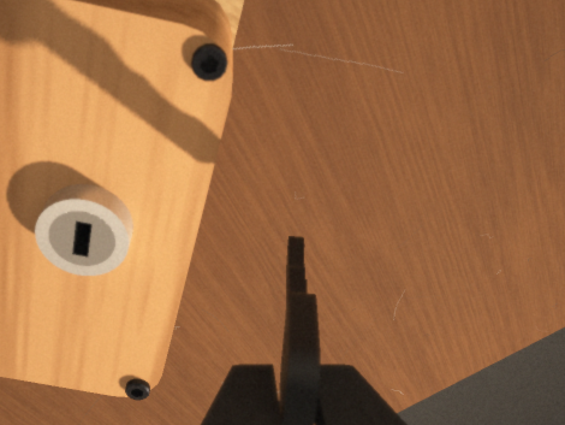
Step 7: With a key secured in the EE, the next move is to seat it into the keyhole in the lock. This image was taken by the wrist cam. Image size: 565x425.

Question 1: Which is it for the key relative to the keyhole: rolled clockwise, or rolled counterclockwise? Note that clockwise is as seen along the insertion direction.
Counterclockwise
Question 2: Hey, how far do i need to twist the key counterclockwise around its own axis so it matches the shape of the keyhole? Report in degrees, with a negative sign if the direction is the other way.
-11
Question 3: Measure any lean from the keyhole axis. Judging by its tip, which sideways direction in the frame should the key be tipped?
Left
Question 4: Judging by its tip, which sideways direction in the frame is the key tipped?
Right
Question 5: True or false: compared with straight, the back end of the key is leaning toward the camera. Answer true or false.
true
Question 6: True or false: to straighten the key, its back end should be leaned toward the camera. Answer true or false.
false
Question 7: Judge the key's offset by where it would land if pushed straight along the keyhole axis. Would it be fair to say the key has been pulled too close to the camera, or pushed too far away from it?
pulled
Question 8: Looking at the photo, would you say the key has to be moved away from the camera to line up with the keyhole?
Yes
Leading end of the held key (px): [295, 241]
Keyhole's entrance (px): [82, 239]
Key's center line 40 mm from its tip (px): [297, 395]
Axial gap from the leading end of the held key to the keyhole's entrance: 6.4 mm
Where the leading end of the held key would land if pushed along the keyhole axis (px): [292, 223]
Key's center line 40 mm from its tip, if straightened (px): [324, 418]
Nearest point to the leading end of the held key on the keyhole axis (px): [75, 257]
